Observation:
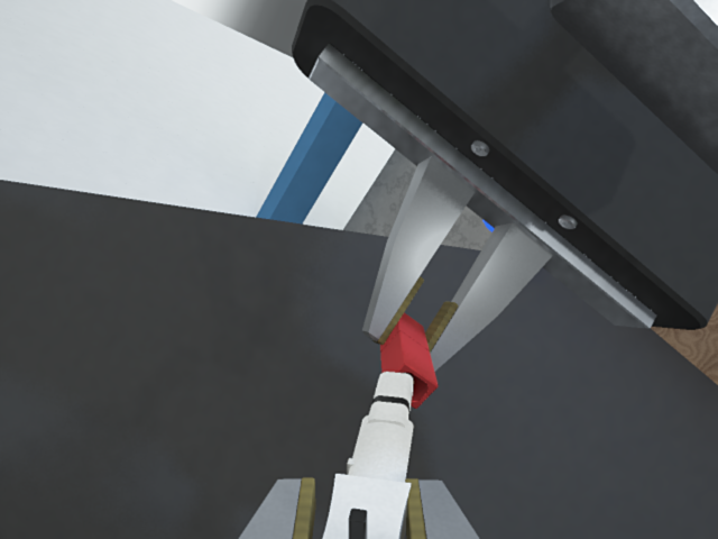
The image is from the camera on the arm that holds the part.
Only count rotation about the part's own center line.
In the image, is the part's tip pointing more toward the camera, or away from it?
away
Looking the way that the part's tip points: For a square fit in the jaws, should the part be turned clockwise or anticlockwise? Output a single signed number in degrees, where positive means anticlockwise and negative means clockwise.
0
